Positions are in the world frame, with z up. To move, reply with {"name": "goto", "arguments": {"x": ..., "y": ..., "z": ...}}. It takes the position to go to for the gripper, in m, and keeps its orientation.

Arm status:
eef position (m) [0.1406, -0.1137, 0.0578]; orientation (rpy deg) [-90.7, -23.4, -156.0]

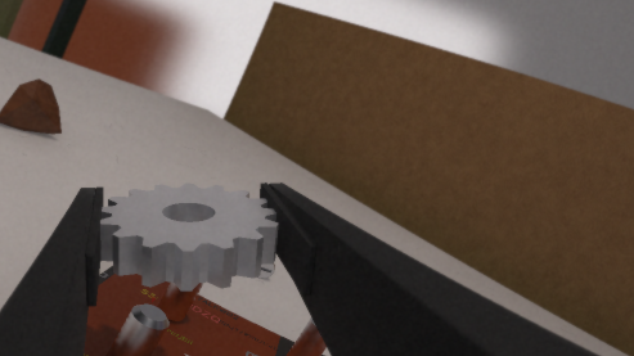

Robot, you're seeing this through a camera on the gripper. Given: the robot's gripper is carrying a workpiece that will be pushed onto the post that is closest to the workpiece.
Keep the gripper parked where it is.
{"name": "goto", "arguments": {"x": 0.1406, "y": -0.1137, "z": 0.0578}}

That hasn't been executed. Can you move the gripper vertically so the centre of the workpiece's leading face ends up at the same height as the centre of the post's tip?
{"name": "goto", "arguments": {"x": 0.1406, "y": -0.1137, "z": 0.0380}}

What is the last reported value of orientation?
[-90.7, -23.4, -156.0]
